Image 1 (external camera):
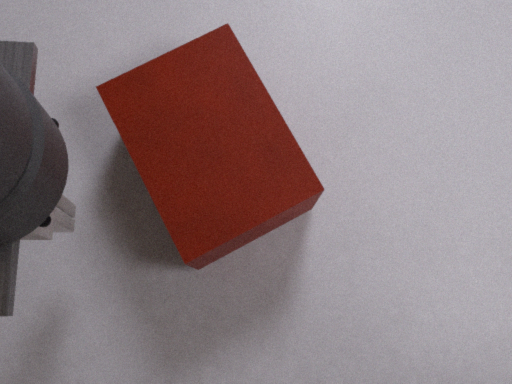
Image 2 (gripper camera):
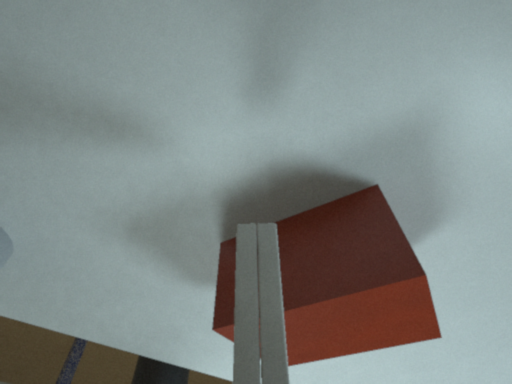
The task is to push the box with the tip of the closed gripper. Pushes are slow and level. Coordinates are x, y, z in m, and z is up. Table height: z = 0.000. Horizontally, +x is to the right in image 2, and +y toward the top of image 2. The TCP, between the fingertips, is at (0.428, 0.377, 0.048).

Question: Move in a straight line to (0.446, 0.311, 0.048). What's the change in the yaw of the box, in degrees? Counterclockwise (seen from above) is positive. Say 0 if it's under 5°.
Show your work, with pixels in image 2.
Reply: The push goes from (256, 231) to (287, 304).
In image 2, it goes mostly down.
The center of mass is at (322, 286). Projected to the push's height, it's at (327, 313).
The push's line passes left of the center of mass.
Pushing down, left of the center of mass, turns it counterclockwise.
Answer: 14

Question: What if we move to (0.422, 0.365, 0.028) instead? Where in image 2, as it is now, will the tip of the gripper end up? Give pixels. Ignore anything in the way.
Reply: (244, 216)

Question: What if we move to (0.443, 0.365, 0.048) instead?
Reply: (289, 248)

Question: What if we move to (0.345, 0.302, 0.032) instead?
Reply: (127, 289)

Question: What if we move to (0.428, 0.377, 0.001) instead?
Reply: (254, 164)

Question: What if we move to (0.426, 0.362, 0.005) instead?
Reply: (252, 189)
